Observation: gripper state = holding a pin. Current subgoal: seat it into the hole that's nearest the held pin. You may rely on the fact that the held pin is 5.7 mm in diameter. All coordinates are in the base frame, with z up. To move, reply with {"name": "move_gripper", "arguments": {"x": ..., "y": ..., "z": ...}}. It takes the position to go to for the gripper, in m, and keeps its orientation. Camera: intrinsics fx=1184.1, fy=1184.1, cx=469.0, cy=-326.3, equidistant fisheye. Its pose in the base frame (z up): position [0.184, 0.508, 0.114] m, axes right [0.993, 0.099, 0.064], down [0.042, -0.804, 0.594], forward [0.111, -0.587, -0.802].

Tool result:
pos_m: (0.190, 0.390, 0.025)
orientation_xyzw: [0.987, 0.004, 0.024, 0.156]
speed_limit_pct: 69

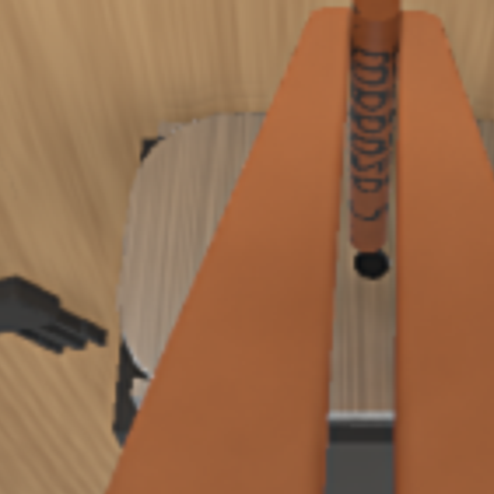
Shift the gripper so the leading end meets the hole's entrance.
{"name": "move_gripper", "arguments": {"x": 0.191, "y": 0.373, "z": 0.021}}

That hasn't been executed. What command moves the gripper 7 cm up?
{"name": "move_gripper", "arguments": {"x": 0.190, "y": 0.390, "z": 0.095}}
